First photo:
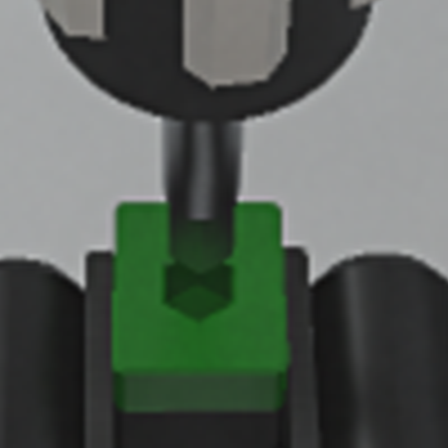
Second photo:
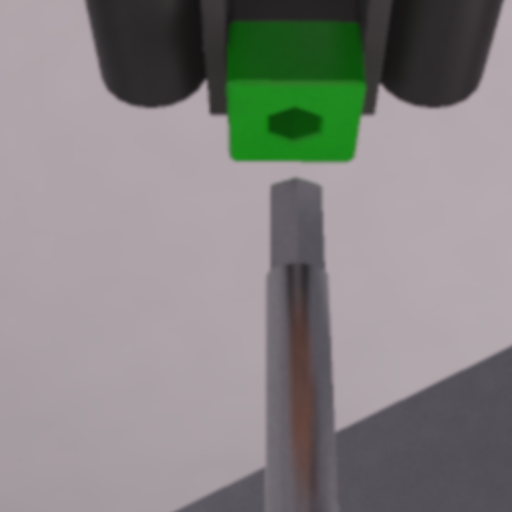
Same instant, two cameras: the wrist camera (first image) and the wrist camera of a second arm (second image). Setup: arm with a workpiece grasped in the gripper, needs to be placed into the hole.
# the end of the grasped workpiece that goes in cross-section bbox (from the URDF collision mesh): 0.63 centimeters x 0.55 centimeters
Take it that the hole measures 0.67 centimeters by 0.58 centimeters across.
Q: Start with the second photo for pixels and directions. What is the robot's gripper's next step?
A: It's lined up and straight, so guide it straight in.
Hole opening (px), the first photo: [199, 282]
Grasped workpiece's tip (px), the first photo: [200, 240]
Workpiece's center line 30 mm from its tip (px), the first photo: [204, 53]
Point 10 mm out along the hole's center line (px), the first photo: [200, 230]
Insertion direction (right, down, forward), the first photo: [0.01, 0.63, 0.77]
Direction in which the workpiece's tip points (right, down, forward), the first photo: [0.01, 0.63, 0.77]
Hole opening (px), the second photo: [294, 126]
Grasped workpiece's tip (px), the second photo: [295, 190]
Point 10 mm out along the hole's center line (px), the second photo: [295, 204]
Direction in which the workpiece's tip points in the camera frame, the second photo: [0.00, -0.79, 0.62]
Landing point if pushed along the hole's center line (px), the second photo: [294, 125]
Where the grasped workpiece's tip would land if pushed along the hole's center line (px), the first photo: [199, 283]
